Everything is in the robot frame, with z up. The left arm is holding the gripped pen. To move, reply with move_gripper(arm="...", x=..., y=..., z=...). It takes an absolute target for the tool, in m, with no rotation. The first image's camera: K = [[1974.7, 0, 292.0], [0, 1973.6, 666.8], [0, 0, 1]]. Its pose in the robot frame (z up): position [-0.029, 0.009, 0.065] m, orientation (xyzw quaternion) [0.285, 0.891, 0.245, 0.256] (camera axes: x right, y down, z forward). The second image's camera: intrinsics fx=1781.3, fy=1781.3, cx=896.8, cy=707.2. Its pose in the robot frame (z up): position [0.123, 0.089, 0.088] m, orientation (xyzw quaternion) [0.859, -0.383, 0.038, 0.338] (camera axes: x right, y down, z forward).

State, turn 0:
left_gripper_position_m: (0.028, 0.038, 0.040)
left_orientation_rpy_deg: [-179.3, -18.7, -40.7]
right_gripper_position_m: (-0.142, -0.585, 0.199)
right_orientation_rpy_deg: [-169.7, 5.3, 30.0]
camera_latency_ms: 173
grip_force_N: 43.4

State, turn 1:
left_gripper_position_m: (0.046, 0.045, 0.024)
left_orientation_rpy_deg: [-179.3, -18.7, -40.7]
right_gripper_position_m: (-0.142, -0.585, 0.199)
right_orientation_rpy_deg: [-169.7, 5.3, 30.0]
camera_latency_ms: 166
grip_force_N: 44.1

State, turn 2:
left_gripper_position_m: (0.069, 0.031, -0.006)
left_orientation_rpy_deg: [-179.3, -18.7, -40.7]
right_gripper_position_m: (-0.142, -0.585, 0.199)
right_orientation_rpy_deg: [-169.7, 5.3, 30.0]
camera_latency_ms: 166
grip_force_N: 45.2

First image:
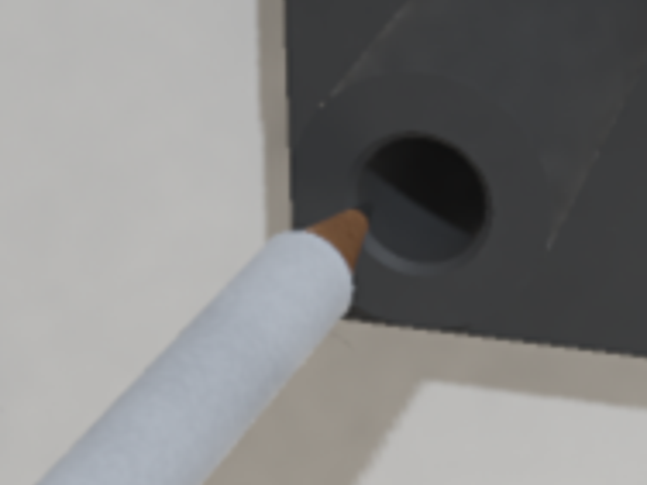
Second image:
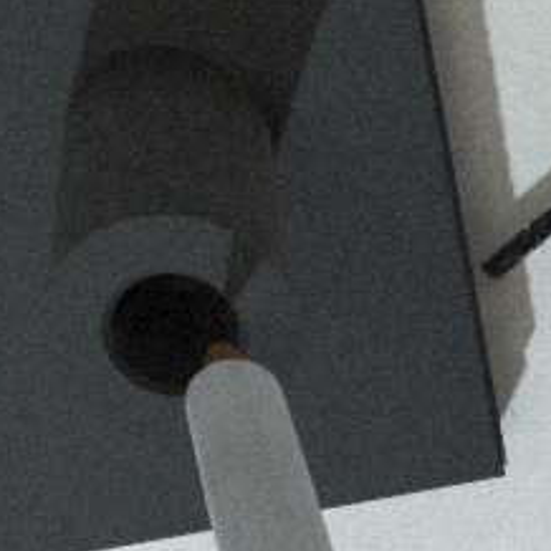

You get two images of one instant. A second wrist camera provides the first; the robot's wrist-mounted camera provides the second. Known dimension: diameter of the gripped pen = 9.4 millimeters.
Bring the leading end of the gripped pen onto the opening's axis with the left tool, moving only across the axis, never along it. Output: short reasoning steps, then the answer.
Now at (0.069, 0.031, -0.006)
Move by (-0.003, 0.003, 0.000)
x: 0.069 - 0.003 = 0.066
y: 0.031 + 0.003 = 0.034
z: -0.006 + 0.000 = -0.006
Answer: move_gripper(arm="left", x=0.066, y=0.034, z=-0.006)
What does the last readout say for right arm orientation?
[-169.7, 5.3, 30.0]
